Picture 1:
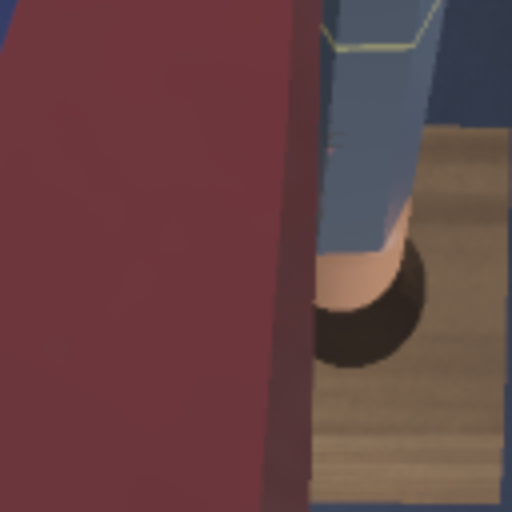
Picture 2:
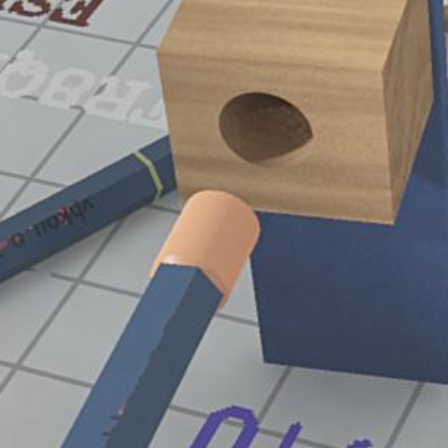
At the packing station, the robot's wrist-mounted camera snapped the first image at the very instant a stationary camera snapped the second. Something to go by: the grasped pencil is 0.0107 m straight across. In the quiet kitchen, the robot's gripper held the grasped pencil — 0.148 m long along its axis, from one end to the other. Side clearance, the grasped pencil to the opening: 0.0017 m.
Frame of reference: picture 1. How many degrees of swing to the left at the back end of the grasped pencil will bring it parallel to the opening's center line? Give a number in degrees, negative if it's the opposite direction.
+4
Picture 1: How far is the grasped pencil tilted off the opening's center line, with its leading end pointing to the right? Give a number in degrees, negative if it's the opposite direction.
-4
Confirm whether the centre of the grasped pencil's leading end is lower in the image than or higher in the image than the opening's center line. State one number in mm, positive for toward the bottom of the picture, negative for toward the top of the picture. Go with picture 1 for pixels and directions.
+2.4
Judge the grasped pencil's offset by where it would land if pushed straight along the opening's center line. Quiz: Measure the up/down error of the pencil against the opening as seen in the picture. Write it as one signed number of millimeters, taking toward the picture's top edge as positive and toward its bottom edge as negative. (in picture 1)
-2.4 mm
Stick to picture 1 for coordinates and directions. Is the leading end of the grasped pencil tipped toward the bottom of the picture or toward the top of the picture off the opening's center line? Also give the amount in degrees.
1° down
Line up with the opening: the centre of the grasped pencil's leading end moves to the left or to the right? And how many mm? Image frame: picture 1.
0.2 mm right
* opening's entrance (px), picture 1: (354, 289)
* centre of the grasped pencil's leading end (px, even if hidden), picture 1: (342, 250)
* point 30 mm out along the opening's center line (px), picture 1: (343, 191)
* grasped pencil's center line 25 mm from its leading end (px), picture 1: (353, 155)
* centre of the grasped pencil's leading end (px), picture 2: (224, 215)
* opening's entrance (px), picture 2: (265, 130)
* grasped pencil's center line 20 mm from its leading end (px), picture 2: (171, 318)
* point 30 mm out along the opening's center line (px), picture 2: (207, 272)
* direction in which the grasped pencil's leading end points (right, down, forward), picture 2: [0.30, -0.61, 0.73]
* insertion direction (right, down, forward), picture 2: [0.23, -0.61, 0.76]
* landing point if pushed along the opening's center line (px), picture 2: (265, 118)
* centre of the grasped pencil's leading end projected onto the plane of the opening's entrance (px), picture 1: (350, 316)
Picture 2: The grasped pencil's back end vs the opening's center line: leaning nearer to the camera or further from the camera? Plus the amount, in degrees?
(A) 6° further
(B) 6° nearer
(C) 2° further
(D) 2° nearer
C
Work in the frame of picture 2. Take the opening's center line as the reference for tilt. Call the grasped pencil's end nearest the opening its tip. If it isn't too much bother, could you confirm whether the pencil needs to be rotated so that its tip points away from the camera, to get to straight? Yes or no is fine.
Yes
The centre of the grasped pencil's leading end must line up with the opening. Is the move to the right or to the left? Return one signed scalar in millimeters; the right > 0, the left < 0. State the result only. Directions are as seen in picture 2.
+0.7
